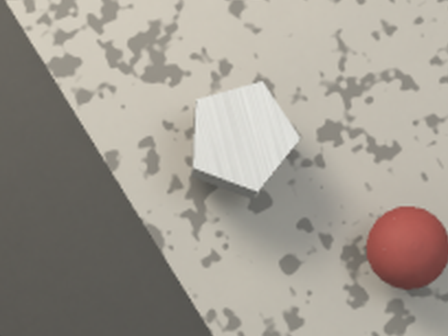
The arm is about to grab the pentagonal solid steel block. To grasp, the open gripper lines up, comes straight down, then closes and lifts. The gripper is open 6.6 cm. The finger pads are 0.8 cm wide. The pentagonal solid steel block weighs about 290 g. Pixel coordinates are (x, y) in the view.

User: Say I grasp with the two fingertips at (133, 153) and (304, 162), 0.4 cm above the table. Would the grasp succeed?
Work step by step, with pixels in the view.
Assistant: Way in: clear.
The fingers overlap it by 3.0 cm from their tips.
Width at the pads: 3.6 cm
Once gripped, the pads press on it about 20° from head-on.
Weight: about 290 g
Center of mass: (239, 140), 0.5 cm horizontally from the middle of where it's gripped
The pads can hold that.
Answer: Yes
